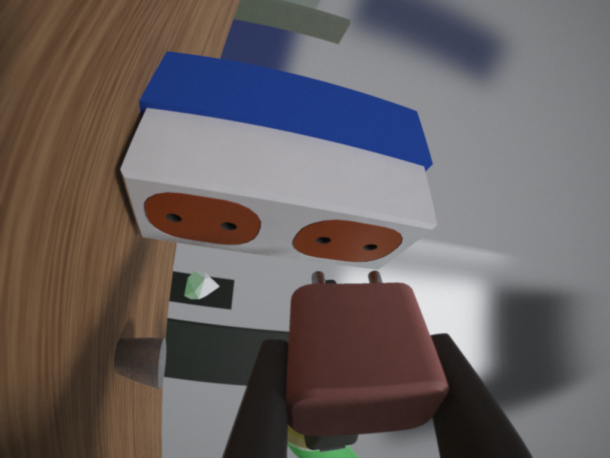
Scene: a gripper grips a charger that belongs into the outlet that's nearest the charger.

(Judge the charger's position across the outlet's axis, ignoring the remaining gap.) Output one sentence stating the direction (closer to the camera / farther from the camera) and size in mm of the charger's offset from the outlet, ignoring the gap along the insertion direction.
The charger is 4.7 mm closer to the camera.
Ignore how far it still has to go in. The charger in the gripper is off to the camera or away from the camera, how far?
To the camera, 4.7 mm.
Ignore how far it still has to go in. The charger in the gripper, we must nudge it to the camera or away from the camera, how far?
Away from the camera, 4.7 mm.
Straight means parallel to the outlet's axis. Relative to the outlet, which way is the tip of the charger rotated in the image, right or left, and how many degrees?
Left, 5 degrees
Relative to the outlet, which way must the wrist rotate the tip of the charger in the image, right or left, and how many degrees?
Right, 5 degrees
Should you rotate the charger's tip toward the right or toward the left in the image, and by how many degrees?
Toward the right, 5°
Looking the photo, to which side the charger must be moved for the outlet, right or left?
Right
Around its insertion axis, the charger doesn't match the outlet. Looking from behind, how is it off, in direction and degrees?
Counter-clockwise by 17°
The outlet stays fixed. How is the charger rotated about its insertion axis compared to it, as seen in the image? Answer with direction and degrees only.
counterclockwise 17 degrees
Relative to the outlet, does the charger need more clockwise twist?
Yes.
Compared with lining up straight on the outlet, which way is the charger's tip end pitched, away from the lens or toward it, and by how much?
Away from the lens, 31°
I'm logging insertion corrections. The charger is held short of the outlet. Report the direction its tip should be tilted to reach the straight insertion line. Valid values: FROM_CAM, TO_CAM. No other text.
TO_CAM
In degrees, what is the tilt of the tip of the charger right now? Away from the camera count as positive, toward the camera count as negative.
+31°
